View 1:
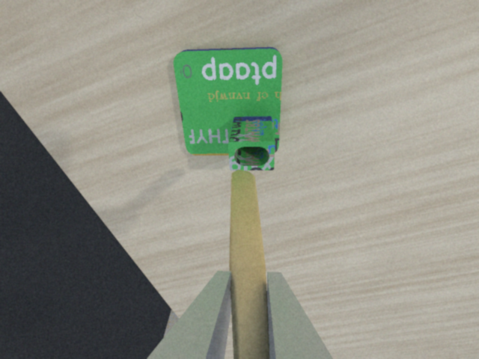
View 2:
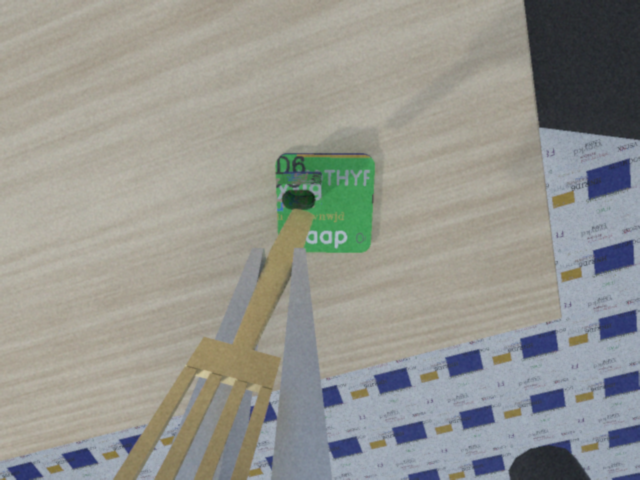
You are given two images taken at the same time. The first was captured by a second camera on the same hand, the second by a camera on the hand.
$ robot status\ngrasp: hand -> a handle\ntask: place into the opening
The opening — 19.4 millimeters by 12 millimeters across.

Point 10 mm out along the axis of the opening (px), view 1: (251, 165)
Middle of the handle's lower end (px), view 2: (303, 212)
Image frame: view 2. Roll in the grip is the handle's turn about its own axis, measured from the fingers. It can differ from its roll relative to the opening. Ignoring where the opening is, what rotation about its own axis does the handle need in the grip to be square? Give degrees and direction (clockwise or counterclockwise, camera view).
15° counterclockwise
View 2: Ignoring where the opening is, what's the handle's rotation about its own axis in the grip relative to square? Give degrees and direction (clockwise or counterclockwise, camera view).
15° clockwise
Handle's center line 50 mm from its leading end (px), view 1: (246, 247)
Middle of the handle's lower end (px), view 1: (243, 172)
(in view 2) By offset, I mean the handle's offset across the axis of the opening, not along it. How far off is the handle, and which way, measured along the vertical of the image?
2 mm toward the bottom
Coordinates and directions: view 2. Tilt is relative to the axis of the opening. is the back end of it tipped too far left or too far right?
left
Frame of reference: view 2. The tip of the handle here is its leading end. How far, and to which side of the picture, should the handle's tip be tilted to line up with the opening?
4° to the left
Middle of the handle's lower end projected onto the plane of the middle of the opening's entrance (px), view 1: (244, 153)
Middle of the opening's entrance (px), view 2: (298, 199)
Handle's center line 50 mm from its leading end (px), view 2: (287, 247)
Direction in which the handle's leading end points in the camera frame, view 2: [0.08, -0.34, 0.94]
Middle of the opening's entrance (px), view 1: (251, 156)
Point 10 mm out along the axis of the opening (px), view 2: (297, 204)
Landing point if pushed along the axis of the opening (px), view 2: (305, 202)
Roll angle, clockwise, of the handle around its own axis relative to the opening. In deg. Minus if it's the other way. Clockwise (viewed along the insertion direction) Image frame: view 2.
15
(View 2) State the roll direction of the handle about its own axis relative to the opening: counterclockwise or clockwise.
Clockwise
